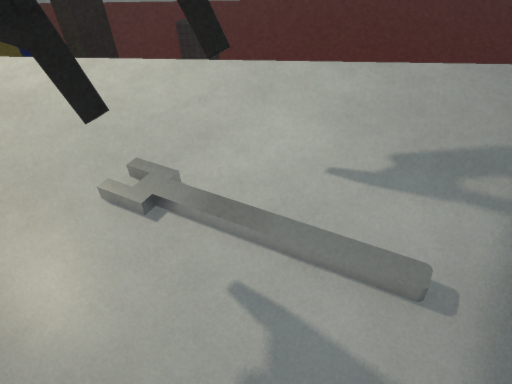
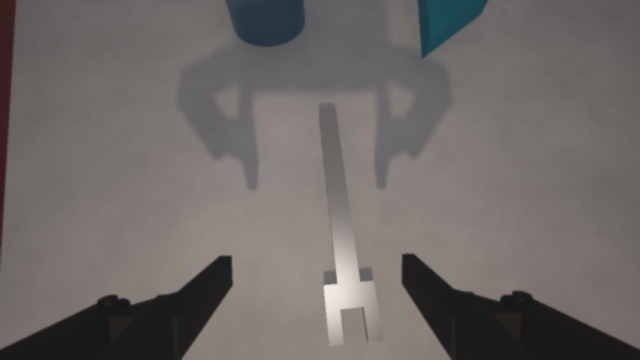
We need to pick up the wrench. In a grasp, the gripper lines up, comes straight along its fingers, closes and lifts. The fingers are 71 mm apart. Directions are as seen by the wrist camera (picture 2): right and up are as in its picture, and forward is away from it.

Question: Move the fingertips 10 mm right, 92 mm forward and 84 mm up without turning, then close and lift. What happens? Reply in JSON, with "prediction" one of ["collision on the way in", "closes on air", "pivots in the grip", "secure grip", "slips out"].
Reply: {"prediction": "secure grip"}
